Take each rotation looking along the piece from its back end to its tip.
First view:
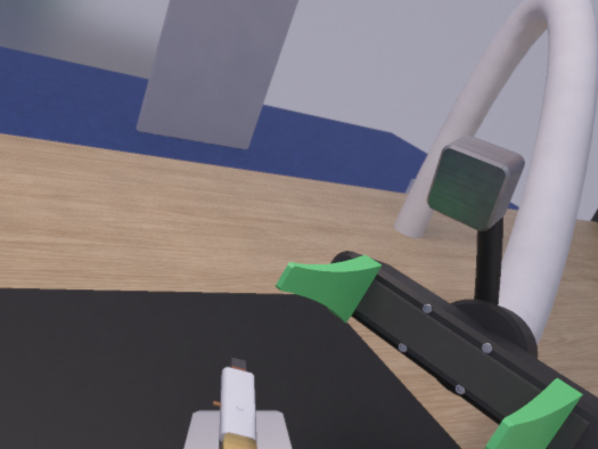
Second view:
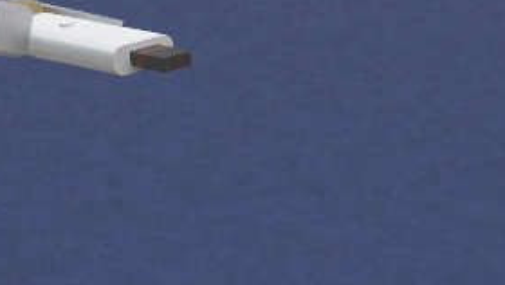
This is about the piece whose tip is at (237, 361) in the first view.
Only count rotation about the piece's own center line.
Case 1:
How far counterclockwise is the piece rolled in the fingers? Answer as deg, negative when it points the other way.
-18
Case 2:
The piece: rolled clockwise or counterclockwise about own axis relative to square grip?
Clockwise
